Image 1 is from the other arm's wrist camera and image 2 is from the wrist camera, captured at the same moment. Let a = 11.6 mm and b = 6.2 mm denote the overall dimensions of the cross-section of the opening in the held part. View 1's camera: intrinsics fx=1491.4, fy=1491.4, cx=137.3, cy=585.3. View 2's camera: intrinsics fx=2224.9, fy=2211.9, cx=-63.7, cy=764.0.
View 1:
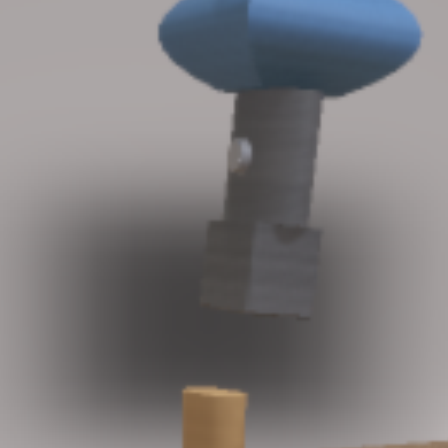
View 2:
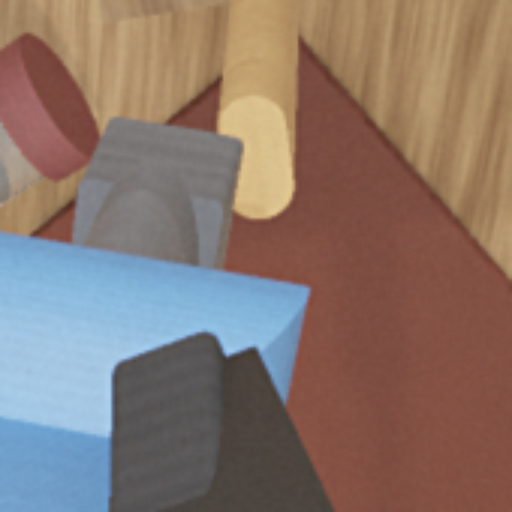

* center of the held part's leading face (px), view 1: (254, 312)
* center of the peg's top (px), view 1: (214, 391)
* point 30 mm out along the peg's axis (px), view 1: (217, 184)
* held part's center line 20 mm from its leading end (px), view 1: (269, 175)
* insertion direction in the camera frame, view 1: [0.00, 0.97, 0.25]
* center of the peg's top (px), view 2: (255, 158)
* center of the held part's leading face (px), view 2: (162, 220)
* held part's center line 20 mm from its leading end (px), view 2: (122, 328)
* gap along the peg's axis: 11.5 mm
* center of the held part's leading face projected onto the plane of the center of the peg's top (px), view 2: (170, 163)
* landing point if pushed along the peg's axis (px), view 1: (252, 388)

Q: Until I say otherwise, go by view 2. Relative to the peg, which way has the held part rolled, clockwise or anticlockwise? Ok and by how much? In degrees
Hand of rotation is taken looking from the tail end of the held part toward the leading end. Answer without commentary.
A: 17 deg clockwise

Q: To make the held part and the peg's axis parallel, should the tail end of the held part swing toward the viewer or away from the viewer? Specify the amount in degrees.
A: 0 deg

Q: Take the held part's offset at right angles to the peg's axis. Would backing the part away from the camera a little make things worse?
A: Yes

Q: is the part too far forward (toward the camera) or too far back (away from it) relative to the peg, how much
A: too far back, 1.0 mm

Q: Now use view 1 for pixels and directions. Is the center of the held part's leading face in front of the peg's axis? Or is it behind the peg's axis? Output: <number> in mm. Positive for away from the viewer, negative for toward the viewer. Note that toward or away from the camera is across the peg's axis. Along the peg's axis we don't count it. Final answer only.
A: 4.4

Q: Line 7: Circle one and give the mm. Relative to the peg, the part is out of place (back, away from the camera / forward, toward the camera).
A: Back, away from the camera, 4.4 mm
